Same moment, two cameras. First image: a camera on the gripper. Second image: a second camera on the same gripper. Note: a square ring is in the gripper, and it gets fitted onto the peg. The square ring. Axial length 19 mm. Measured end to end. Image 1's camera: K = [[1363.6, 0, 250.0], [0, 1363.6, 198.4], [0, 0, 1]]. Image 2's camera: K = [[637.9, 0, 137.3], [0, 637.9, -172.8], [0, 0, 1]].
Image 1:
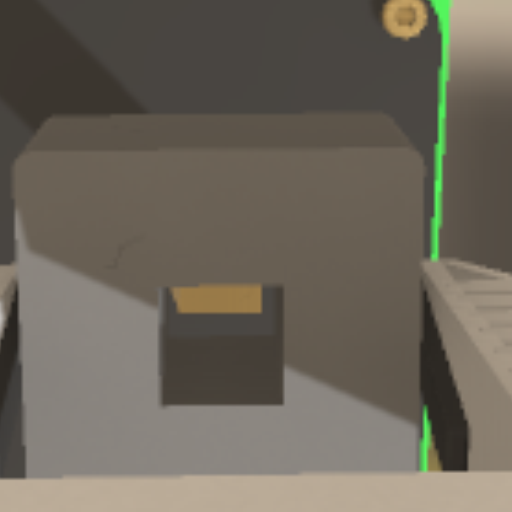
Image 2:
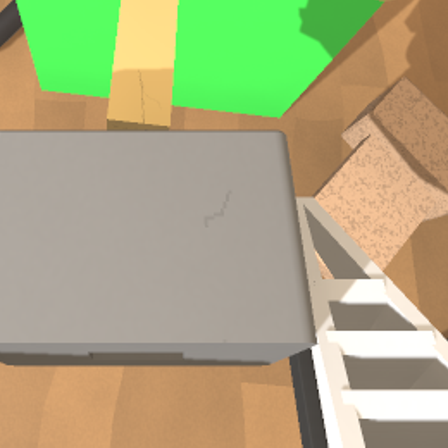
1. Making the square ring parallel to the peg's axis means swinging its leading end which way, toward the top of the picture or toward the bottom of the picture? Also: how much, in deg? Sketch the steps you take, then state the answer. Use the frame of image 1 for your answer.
Leading end at (220, 284)
10 mm back along its center line: (220, 315)
If it were straight, that would be at (231, 304)
The difference has a component of 10.6 px toward the bottom of the picture
At about 10.93 px/mm, that's 10.6 / 10.93 = 1.0 mm
Its rear end leans asin(1.0 / 10) = 6° that way, so its leading end points toward the top of the picture
Final answer: down, 6°
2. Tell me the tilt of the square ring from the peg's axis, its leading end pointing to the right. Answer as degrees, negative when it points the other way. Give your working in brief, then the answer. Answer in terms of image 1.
Leading end at (220, 284)
10 mm back along its center line: (220, 315)
If it were straight, that would be at (231, 304)
The difference has a component of 10.9 px to the left
At about 11.07 px/mm, that's 10.9 / 11.07 = 1.0 mm
Its rear end leans asin(1.0 / 10) = 6° that way, so its leading end points to the right
Final answer: 6
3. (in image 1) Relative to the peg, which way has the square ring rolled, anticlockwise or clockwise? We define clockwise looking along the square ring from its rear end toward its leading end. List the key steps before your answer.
Across its leading end, its midline runs from (47, 286) to (392, 282)
Matched to the peg, that would run from (47, 278) to (392, 290)
So it's rolled about 3° anticlockwise
Final answer: anticlockwise
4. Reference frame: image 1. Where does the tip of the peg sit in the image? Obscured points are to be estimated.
(221, 271)
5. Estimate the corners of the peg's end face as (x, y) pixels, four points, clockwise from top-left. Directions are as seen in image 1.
(181, 230), (263, 231), (261, 312), (179, 312)
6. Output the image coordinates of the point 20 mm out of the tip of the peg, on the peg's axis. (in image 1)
(245, 312)
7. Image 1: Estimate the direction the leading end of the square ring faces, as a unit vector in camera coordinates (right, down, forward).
[-0.02, -0.22, 0.98]
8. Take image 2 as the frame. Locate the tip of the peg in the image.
(137, 130)
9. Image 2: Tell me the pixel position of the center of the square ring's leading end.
(137, 171)
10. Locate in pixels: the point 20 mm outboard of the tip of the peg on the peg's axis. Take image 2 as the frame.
(119, 314)
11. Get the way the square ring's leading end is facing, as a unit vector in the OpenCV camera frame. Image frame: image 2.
[0.00, -0.73, 0.68]
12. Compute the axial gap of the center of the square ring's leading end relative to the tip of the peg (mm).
5.1 mm
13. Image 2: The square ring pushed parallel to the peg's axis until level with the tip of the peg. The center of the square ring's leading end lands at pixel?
(141, 130)
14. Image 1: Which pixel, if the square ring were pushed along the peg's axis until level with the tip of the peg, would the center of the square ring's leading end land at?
(215, 275)
